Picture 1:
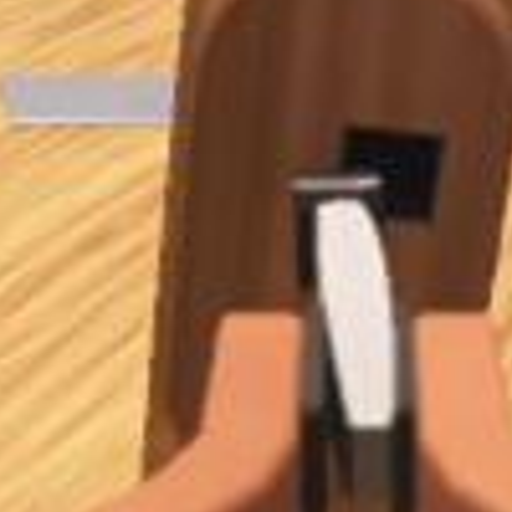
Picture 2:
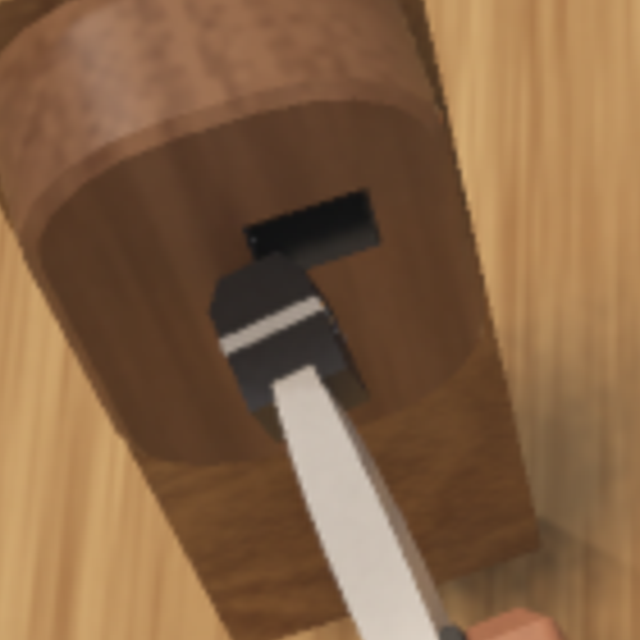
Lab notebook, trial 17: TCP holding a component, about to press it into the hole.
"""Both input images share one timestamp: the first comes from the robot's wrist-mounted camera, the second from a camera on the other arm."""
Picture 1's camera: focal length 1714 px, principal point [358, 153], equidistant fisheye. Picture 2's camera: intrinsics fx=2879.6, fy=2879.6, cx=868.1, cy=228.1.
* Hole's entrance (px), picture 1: [388, 177]
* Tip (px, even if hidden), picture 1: [332, 196]
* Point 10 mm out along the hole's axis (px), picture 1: [390, 221]
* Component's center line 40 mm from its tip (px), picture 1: [369, 451]
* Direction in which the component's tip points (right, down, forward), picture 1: [-0.07, -0.38, 0.92]
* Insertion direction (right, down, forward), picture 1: [0.00, -0.33, 0.94]
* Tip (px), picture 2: [256, 276]
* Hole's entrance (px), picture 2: [313, 236]
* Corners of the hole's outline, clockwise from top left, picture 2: [247, 228], [362, 191], [377, 244], [266, 280]
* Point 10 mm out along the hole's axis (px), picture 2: [357, 364]
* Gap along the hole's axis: 0.4 mm
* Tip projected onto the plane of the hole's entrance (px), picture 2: [254, 271]
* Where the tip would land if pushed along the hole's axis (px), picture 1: [333, 194]
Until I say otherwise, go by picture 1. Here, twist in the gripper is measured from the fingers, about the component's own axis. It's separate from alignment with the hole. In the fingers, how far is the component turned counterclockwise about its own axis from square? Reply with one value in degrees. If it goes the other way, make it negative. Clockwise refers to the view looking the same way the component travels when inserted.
0
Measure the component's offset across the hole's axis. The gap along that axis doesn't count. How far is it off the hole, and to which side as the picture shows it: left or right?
4.7 mm to the left
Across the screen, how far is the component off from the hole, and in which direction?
4.7 mm to the left
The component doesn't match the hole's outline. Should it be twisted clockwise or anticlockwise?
clockwise
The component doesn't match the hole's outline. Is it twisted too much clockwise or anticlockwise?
anticlockwise
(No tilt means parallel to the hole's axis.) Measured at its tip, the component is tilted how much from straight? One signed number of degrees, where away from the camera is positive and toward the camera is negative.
-3°
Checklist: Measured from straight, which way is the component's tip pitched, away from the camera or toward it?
The tip is pitched 3° toward the camera.
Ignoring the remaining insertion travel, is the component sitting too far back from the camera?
Yes.
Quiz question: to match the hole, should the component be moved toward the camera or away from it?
Toward it
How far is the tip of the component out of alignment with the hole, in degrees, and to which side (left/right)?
4 degrees, left
